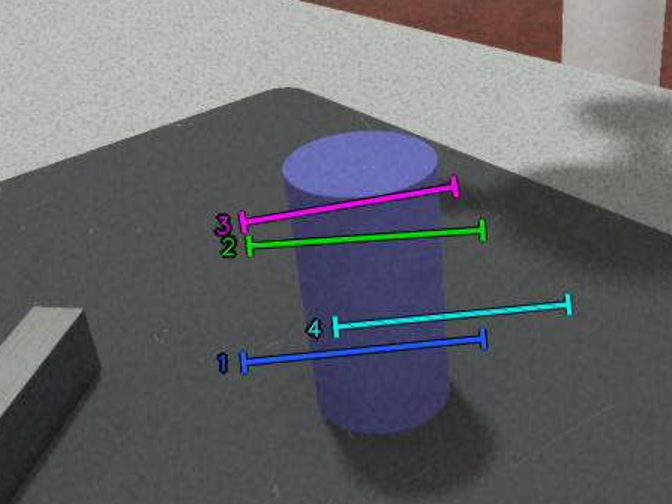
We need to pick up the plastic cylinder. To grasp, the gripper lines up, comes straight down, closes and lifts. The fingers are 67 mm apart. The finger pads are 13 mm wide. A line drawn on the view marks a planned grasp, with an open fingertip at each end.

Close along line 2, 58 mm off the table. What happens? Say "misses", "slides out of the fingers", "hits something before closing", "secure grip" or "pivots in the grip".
secure grip
